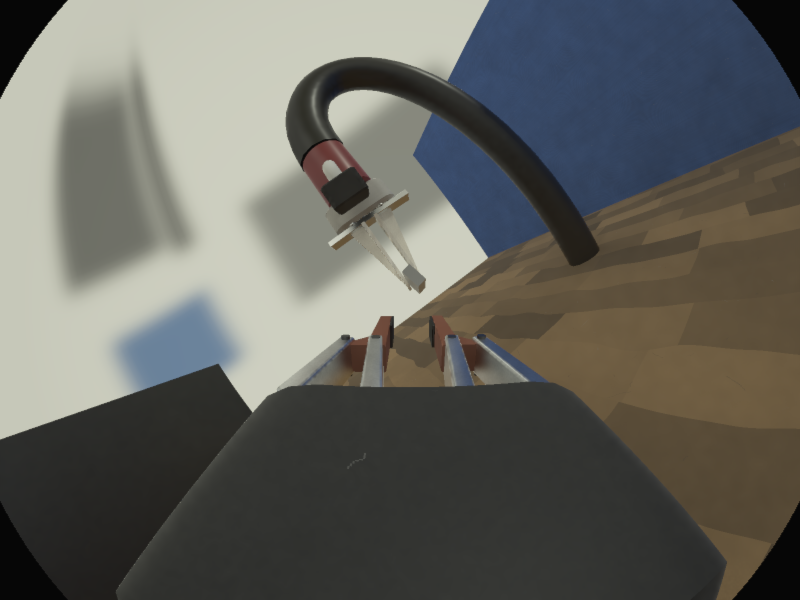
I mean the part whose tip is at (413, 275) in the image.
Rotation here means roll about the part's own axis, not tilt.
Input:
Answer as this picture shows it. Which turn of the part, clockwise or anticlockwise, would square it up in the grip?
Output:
clockwise

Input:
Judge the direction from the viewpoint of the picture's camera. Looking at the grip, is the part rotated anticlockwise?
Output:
yes

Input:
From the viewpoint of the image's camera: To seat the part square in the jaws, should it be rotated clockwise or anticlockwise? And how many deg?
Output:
clockwise, 13 deg

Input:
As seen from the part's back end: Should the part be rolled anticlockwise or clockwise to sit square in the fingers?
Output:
anticlockwise
